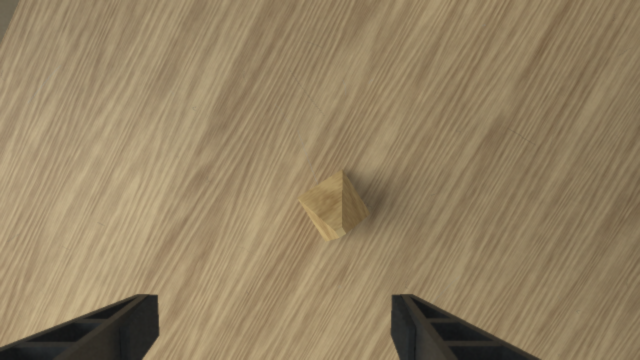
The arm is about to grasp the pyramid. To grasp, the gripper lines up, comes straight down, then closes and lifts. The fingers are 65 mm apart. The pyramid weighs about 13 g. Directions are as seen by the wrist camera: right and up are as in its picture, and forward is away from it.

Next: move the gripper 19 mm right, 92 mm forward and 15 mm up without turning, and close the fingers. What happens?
It's held firmly, and lifts cleanly.
